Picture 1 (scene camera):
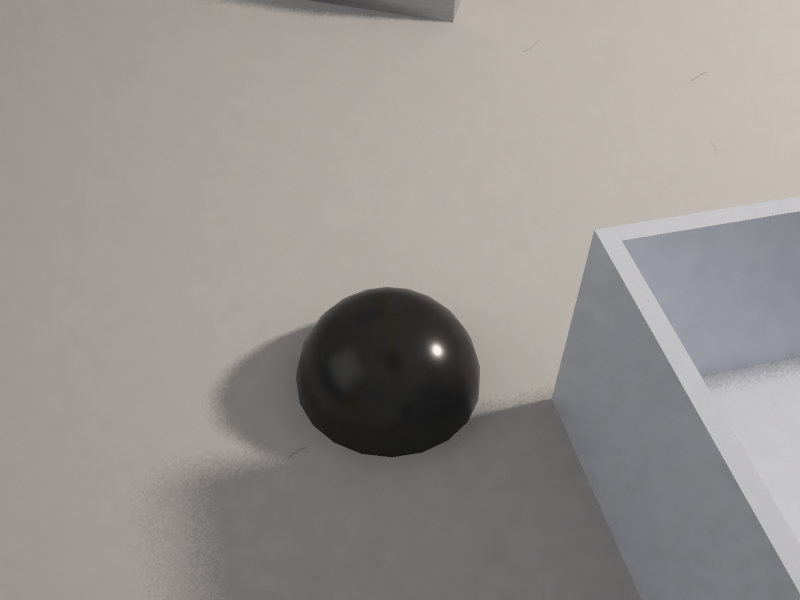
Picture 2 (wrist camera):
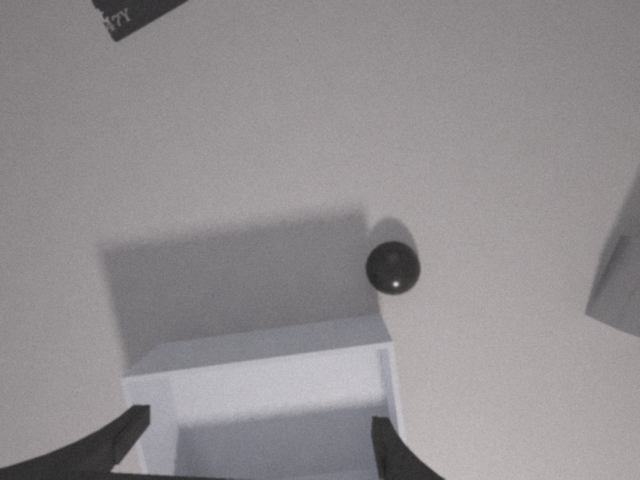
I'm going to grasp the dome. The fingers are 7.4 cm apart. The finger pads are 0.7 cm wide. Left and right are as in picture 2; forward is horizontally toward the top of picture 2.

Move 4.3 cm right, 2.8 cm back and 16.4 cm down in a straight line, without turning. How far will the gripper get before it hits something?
About 15.4 cm
